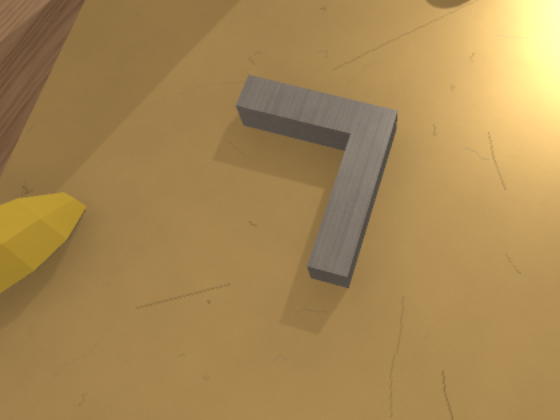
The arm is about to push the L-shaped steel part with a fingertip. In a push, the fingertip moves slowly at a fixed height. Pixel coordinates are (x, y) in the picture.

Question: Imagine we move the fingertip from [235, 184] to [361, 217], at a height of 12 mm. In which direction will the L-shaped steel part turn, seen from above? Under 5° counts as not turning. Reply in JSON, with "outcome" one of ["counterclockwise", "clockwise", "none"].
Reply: {"outcome": "counterclockwise"}
